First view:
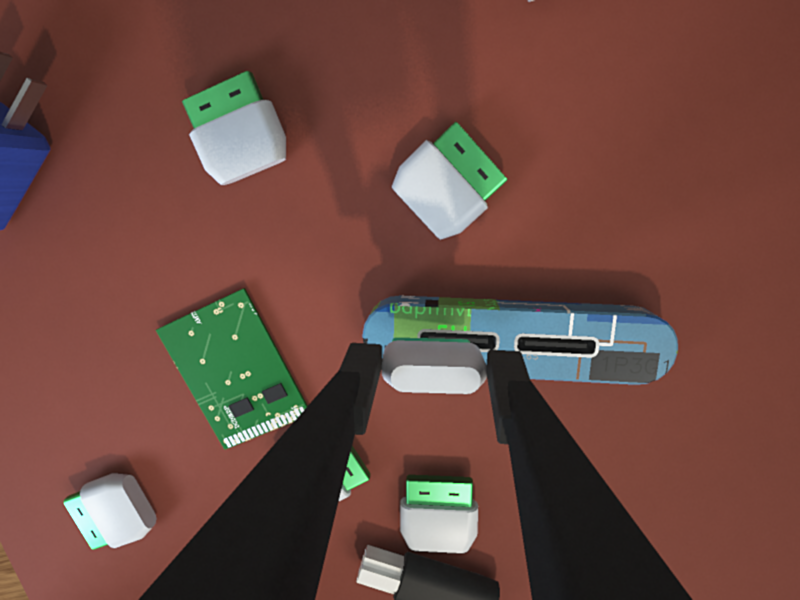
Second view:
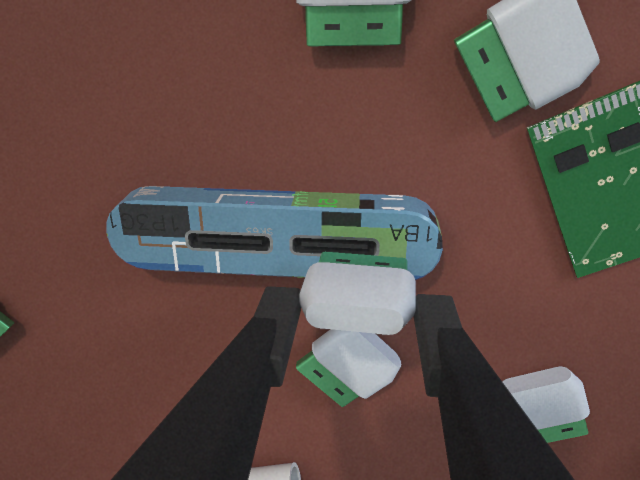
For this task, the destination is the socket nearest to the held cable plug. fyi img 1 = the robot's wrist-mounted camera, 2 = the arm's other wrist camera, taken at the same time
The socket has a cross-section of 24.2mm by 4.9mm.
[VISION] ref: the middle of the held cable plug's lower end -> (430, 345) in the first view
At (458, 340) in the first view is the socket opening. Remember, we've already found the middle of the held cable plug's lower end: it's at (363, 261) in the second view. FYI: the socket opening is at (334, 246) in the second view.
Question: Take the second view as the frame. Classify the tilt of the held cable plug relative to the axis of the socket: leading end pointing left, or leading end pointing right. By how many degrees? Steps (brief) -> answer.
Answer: Leading end at (363, 261)
20 mm back along its center line: (356, 301)
If it were straight, that would be at (362, 302)
The difference has a component of 5.6 px left
At about 4.13 px/mm, that's 5.6 / 4.13 = 1.4 mm
Its tail end leans asin(1.4 / 20) = 4° that way, so its leading end points right
Answer: right, 4°
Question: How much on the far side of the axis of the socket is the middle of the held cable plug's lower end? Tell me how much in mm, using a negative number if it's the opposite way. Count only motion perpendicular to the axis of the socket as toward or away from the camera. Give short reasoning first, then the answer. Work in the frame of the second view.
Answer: The second view: leading end at (363, 261), socket at (334, 246)
The first view: leading end at (430, 345), socket at (458, 340)
Let g be the gap along the axis, d the offset away from the second view's camera, and s the offset to the right in the second view
s ≈ 8.6 mm
In the second view it looks 2.9 mm out along the axis: 0.47 g + 0.88 d - 0.05 s = 2.9
In the first view it looks 0.6 mm out along the axis: 0.31 g - 0.93 d - 0.18 s = 0.6
Solving: g = 7.0 mm, d = 0.0 mm
Answer: 0.0
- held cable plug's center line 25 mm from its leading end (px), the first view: (435, 376)
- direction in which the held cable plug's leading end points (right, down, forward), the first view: [0.01, -0.23, 0.97]
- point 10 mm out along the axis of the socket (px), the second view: (331, 264)
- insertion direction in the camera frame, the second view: [0.09, -0.46, 0.89]
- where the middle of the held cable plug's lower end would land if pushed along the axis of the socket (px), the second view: (363, 249)
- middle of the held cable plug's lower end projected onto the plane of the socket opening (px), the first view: (431, 338)
